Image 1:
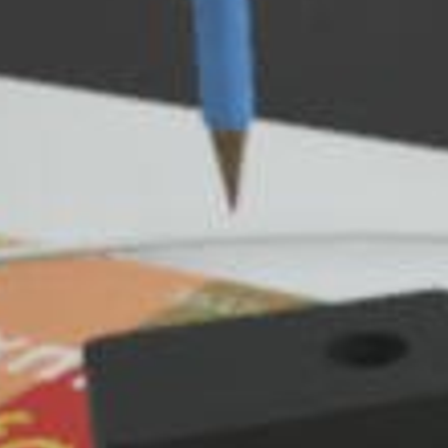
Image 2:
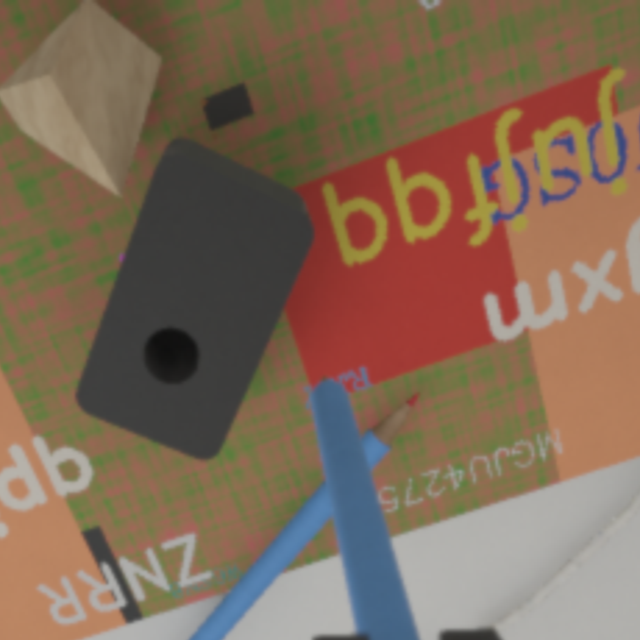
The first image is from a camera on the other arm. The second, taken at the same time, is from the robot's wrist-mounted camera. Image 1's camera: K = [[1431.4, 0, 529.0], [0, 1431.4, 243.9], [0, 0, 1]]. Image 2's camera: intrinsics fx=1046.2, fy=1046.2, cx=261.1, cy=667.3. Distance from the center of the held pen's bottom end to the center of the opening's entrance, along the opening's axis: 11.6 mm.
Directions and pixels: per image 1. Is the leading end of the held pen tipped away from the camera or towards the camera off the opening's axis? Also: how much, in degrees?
0 degrees
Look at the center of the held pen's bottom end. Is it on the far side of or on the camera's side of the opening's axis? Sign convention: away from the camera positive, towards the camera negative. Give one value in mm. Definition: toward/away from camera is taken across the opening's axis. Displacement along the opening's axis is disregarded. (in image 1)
+26
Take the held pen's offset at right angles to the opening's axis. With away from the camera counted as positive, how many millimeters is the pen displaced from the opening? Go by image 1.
26 mm
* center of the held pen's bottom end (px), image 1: [233, 213]
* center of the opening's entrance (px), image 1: [366, 349]
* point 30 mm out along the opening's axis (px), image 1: [361, 142]
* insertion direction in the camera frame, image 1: [-0.02, 0.93, 0.36]
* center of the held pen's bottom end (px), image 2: [323, 376]
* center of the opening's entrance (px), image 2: [171, 356]
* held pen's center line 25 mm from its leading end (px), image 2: [333, 417]
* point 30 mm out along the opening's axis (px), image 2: [163, 401]
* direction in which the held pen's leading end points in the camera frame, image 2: [-0.02, -0.53, 0.85]
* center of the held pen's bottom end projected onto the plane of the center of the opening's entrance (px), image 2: [319, 360]
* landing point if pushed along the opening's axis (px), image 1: [237, 284]
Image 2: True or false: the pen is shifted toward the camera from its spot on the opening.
False
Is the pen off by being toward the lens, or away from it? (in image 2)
Away from the lens, 2 mm.
